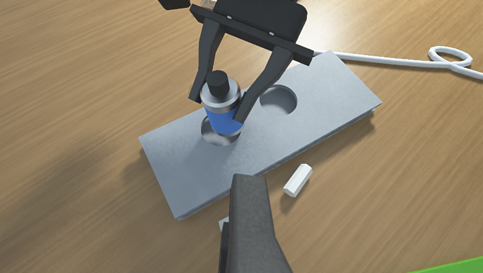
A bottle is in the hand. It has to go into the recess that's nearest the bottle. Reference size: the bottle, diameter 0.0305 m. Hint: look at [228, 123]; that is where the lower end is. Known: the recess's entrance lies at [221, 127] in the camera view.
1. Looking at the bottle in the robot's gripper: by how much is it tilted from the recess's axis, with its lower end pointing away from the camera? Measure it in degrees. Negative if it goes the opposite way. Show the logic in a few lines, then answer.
If it were straight, the bottle would be seen about 30° from end-on
It's seen about 34° from end-on
Its top leans 34 - 30 = 4° farther from the camera, so its lower end points closer to the camera
Final answer: -4
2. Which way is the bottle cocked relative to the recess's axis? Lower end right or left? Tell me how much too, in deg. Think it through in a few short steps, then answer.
Lower end at [228, 123]
50 mm back along its center line: [218, 85]
If it were straight, that would be at [227, 89]
The difference has a component of 8.6 px left
At about 1.39 px/mm, that's 8.6 / 1.39 = 6.2 mm
Its top leans asin(6.2 / 50) = 7° that way, so its lower end points right
Final answer: right, 7°
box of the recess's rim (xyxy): [200, 110, 241, 145]
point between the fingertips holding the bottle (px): [215, 111]
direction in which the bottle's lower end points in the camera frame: [0.10, 0.50, 0.86]
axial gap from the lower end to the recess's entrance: 4.4 mm
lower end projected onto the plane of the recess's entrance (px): [228, 125]
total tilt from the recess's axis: 8°
